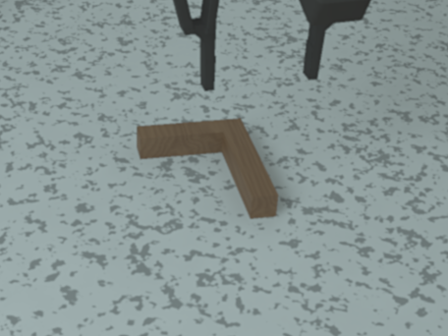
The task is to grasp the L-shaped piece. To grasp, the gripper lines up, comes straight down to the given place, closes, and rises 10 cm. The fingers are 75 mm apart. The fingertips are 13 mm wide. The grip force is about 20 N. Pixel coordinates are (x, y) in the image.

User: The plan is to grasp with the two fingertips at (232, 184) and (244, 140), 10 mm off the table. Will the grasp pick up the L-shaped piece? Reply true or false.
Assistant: false
